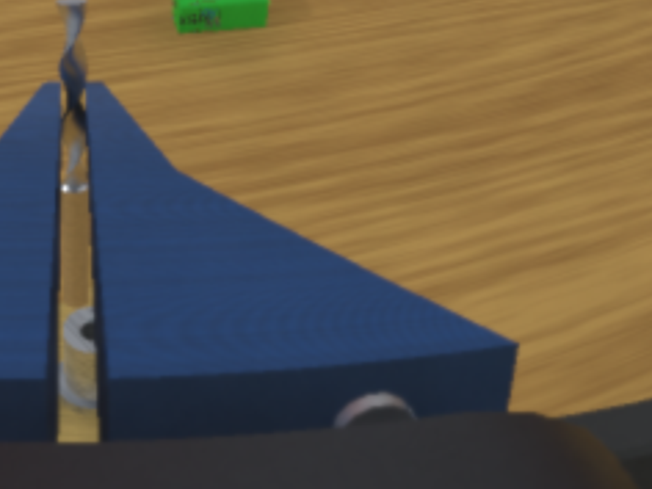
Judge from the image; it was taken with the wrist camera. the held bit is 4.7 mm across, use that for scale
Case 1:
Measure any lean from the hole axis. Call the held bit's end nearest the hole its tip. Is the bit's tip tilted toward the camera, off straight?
Yes.

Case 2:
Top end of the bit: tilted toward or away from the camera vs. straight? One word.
away

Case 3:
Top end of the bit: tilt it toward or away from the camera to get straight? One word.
toward

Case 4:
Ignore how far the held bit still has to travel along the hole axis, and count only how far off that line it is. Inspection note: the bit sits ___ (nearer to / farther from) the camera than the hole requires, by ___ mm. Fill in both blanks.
Nearer to, 5.5 mm

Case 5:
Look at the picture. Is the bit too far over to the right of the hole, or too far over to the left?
left

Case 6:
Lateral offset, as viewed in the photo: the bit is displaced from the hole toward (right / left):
Left
